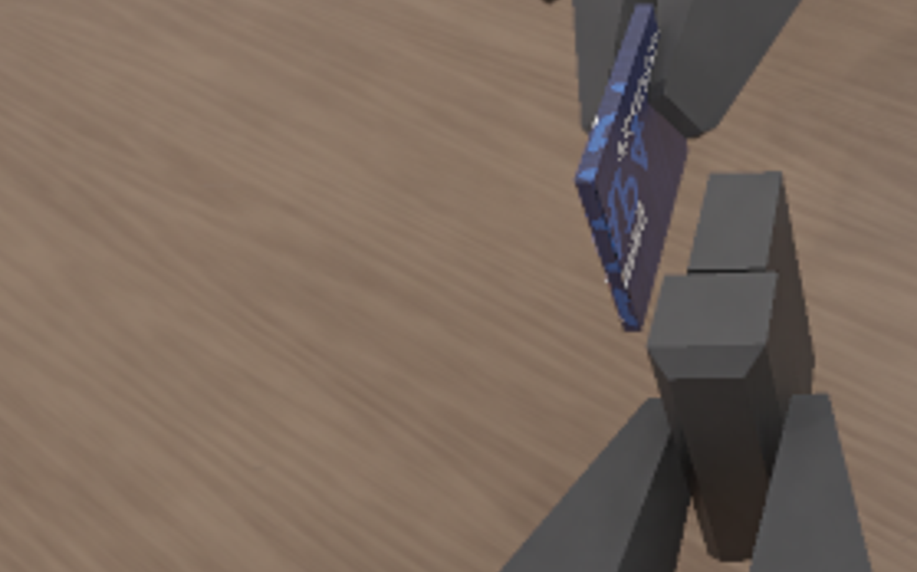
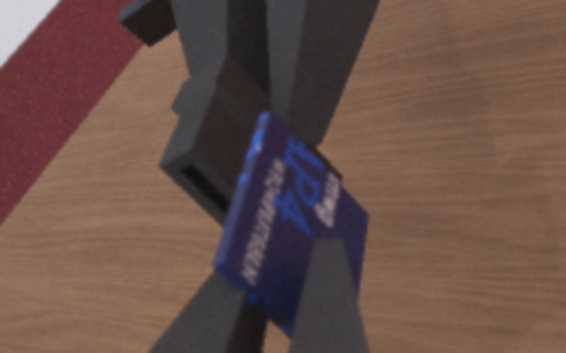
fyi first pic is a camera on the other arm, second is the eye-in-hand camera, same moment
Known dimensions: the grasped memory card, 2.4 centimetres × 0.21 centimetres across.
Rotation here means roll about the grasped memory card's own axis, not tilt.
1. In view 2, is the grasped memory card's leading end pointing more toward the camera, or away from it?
away

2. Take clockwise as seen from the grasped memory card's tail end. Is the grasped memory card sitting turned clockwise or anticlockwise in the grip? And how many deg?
31° anticlockwise
